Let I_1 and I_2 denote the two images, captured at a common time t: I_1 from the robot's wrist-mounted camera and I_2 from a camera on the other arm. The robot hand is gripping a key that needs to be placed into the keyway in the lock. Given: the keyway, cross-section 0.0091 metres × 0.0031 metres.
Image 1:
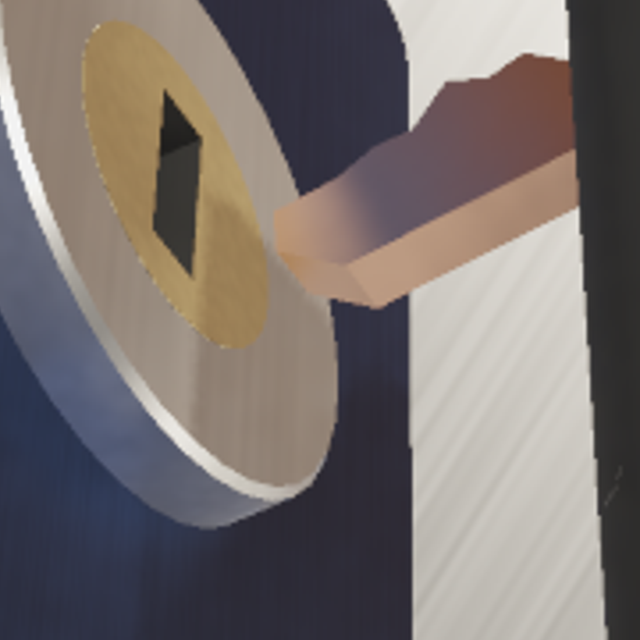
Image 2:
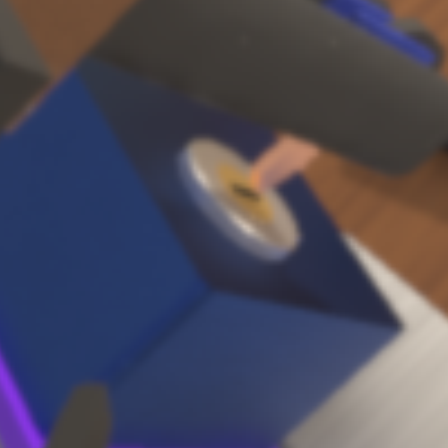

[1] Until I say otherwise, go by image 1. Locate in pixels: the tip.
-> x=290, y=252
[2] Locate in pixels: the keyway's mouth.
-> x=177, y=182
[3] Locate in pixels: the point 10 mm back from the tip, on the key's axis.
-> x=505, y=143
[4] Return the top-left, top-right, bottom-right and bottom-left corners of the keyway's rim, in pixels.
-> x=163, y=88, x=201, y=138, x=191, y=281, x=151, y=229
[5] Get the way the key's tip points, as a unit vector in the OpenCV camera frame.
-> [-0.86, 0.47, 0.19]
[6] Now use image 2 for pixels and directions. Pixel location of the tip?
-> x=256, y=187
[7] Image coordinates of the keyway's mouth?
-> x=245, y=192
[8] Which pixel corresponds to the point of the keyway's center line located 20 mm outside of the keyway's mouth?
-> x=319, y=119
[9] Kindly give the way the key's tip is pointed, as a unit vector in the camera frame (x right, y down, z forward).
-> [-0.74, 0.65, 0.17]
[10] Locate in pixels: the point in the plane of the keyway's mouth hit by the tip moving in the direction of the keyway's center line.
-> x=242, y=201
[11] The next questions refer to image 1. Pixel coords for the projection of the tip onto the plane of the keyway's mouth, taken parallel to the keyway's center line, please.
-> x=212, y=287
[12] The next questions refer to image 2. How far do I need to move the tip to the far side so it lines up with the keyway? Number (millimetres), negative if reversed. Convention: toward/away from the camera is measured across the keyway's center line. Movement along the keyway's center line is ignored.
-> 4.5
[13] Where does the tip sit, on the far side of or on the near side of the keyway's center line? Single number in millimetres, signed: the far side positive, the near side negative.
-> -4.5
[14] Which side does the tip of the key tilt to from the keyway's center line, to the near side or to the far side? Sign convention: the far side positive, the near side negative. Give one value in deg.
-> -4
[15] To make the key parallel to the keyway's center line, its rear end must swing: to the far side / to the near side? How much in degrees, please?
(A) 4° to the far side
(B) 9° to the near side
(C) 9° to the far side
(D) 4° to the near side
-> D
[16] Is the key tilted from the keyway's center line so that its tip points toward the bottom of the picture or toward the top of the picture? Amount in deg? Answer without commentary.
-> Up, 3°
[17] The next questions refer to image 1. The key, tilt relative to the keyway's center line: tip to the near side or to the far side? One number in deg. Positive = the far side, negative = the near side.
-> -4
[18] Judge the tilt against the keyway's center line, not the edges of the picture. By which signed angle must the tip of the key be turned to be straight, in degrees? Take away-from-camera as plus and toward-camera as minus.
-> +4°
